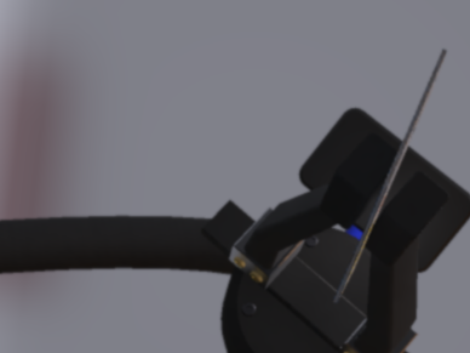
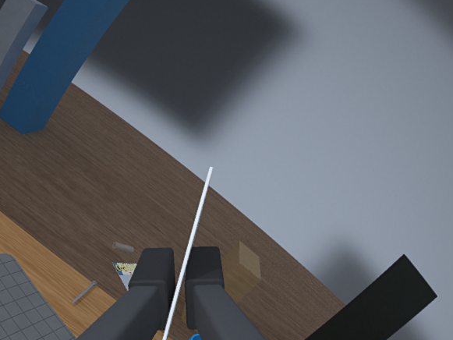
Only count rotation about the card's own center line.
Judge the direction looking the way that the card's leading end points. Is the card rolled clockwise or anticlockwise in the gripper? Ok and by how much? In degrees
Clockwise, 17°
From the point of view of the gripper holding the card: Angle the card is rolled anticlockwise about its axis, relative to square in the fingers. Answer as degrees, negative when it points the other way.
-17
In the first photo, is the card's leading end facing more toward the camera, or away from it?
Toward
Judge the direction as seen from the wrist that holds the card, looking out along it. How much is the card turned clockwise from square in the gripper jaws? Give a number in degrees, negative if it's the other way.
17
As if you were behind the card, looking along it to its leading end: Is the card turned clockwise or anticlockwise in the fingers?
Clockwise
